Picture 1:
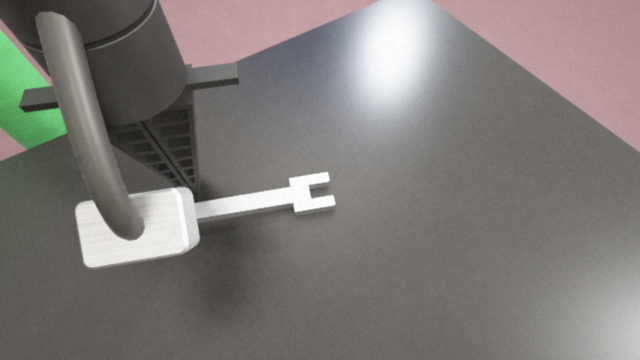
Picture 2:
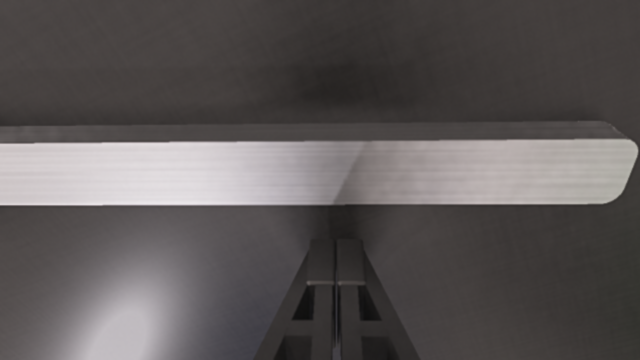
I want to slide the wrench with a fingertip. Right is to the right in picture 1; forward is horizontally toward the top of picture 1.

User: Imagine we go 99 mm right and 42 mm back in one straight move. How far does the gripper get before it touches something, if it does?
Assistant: About 22 mm
